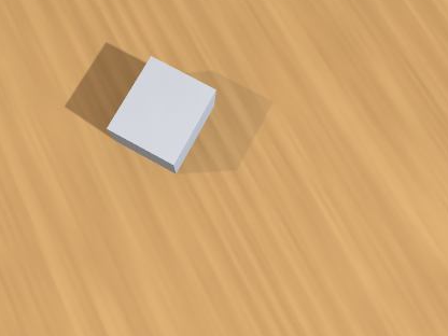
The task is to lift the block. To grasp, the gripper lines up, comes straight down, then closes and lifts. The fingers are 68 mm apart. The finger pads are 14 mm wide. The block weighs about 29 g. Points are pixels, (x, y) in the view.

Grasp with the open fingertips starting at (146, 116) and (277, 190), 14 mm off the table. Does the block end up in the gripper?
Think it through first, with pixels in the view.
Way in: a finger hits the block at (152, 96).
Answer: No.
